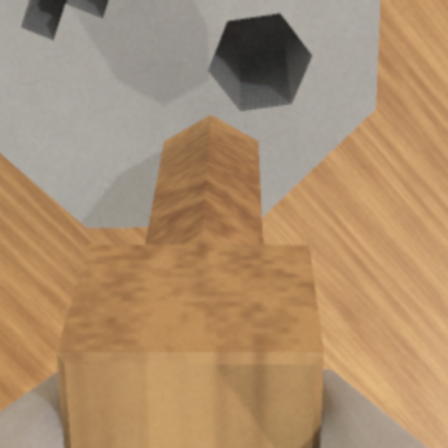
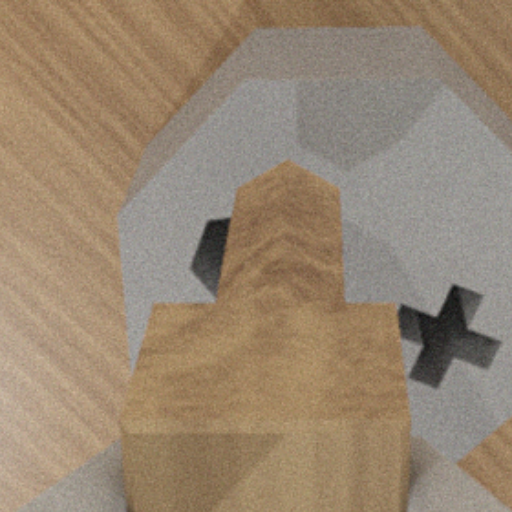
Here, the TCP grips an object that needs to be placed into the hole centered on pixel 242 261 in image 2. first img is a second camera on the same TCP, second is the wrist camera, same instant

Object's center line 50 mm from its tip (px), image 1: (205, 267)
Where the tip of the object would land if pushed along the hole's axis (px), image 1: (213, 137)

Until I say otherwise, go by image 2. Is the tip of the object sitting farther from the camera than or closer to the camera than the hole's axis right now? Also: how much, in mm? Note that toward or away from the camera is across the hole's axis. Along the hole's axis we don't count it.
Closer, 16.8 mm

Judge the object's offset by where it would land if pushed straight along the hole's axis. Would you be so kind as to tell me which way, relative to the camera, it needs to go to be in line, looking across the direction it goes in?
Away from the camera
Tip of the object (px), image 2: (288, 216)

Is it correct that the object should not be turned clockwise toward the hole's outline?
No

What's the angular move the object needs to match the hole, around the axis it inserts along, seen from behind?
22 degrees clockwise
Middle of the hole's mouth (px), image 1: (260, 63)
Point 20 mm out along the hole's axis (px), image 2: (237, 299)
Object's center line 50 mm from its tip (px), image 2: (281, 326)
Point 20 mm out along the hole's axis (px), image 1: (261, 88)
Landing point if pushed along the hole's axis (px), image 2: (290, 184)

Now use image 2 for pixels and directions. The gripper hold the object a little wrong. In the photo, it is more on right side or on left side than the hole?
Right side

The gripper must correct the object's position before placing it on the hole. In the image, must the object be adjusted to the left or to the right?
To the left
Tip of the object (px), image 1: (211, 167)
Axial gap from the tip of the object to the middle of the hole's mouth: 19.5 mm

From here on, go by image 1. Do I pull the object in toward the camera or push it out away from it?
Pull it in toward the camera, 15.9 mm.

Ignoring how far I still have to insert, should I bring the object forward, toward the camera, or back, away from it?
I should bring it forward.
